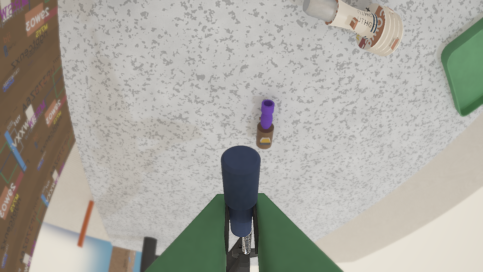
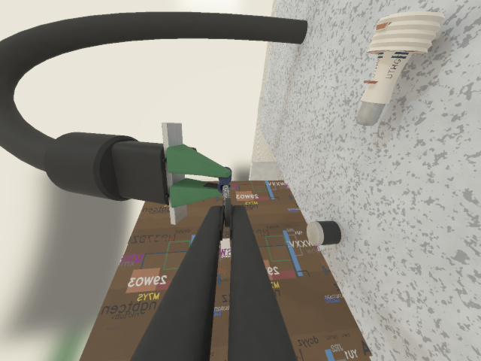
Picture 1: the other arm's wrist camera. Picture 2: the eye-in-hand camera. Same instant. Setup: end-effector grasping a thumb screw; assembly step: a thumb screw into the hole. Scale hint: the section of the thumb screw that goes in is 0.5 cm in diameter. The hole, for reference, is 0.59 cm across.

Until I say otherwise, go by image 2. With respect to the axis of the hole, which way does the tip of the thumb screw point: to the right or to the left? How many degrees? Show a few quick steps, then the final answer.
Tip at (225, 187)
30 mm back along its center line: (226, 204)
If it were straight, that would be at (223, 204)
The difference has a component of 3.8 px to the right
At about 1.6 px/mm, that's 3.8 / 1.6 = 2.4 mm
Its tail end leans asin(2.4 / 30) = 5° that way, so its tip points to the left
Final answer: left, 5°
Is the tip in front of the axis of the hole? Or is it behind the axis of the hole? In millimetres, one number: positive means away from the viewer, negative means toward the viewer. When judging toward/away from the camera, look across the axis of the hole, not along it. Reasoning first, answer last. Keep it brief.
Image 2: tip at (225, 187), hole at (223, 188)
Image 1: tip at (247, 230), hole at (241, 227)
Let g be the gap along the axis, d the offset away from image 2's camera, and s the offset to the right in image 2
s ≈ 1.8 mm
In image 2 it looks -0.7 mm out along the axis: 0.37 g + 0.93 d - 0.02 s = -0.7
In image 1 it looks 1.1 mm out along the axis: 0.46 g + 0.13 d - 0.88 s = 1.1
Solving: g = 6.8 mm, d = -3.4 mm
Final answer: -3.4
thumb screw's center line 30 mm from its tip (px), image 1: (246, 248)
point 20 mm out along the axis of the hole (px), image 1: (241, 245)
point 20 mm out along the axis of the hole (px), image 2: (221, 198)
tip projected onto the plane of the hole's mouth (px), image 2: (226, 184)
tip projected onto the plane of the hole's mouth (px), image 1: (247, 223)
